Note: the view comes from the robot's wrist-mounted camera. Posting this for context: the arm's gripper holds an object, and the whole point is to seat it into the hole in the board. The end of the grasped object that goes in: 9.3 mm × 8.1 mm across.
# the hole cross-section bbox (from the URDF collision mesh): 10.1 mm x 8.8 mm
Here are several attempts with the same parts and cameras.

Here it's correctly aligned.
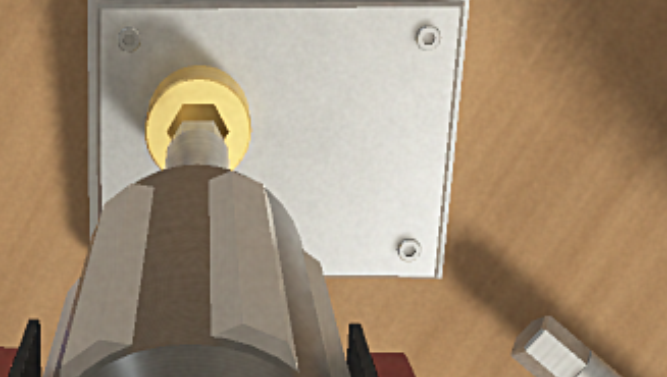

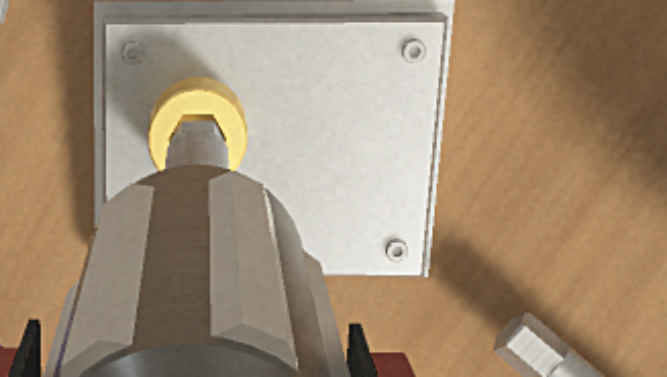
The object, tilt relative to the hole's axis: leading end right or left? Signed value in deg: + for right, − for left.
0
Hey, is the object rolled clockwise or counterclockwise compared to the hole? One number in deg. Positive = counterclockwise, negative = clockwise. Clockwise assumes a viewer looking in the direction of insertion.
0
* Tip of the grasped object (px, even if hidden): (197,146)

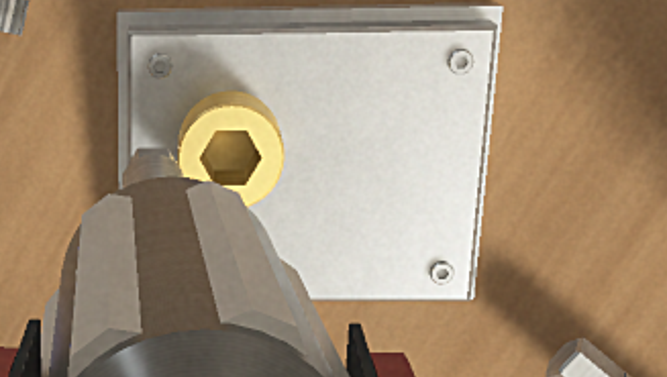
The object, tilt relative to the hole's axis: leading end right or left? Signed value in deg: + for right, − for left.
-3
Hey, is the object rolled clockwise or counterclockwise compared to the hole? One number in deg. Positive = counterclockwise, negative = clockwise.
-1
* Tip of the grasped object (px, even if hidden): (152,173)

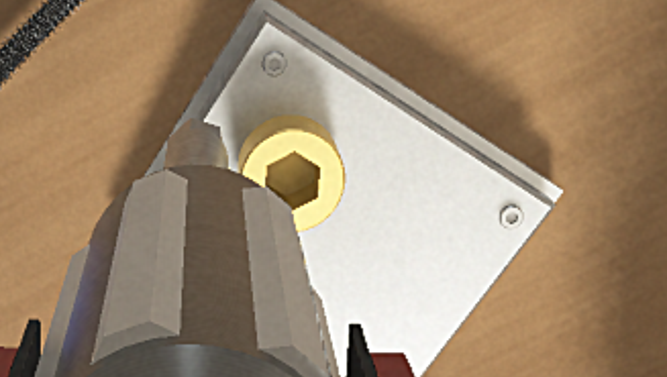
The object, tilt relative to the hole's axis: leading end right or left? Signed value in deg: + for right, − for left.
0
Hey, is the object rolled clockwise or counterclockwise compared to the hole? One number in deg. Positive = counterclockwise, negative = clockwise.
15
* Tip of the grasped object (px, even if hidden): (196,146)

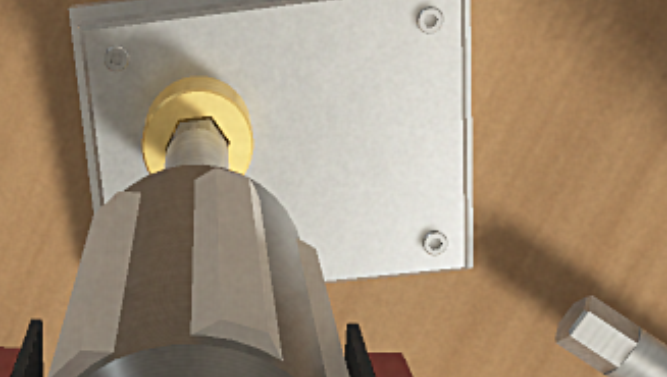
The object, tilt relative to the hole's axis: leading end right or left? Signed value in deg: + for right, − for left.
0
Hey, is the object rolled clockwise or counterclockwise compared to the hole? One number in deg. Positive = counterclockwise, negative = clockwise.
0
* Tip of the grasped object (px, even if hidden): (197,146)

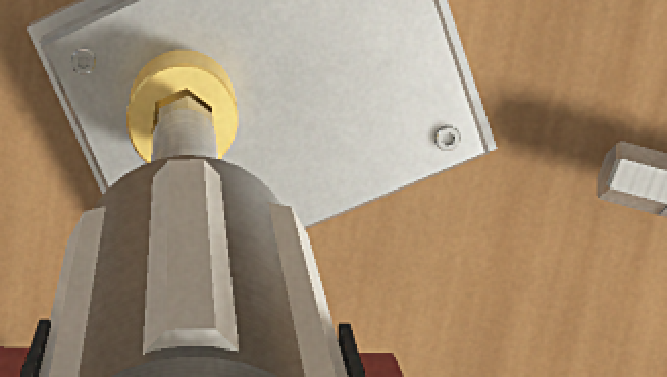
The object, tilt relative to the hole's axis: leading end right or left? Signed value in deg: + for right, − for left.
0
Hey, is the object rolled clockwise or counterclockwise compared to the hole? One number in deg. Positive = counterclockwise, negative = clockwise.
0
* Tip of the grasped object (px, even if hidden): (183,125)

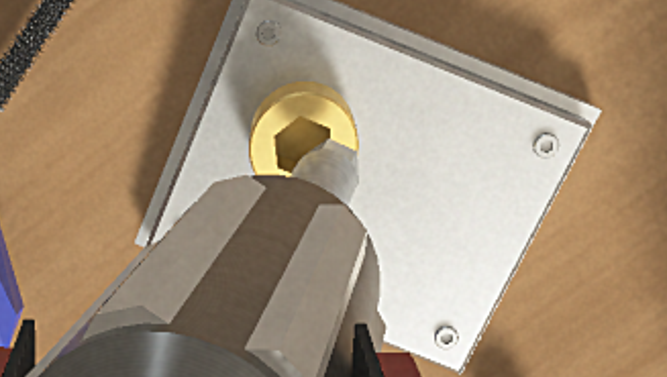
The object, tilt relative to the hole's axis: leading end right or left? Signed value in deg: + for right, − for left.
7
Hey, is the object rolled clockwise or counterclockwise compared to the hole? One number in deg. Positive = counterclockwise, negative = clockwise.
-1
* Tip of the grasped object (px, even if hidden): (331,168)

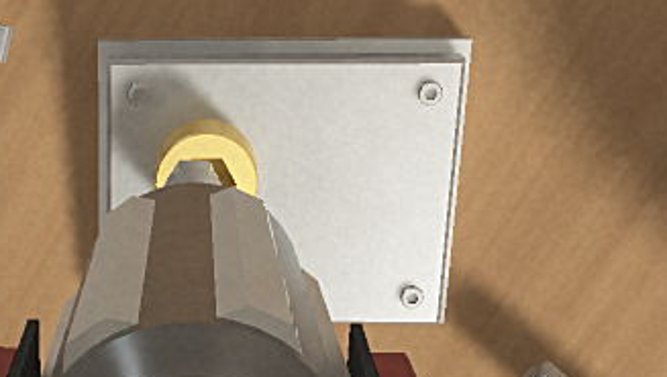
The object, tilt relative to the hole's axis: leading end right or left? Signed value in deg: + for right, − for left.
0
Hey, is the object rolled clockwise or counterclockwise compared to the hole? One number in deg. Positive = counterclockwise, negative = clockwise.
-2
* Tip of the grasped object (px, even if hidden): (192,186)
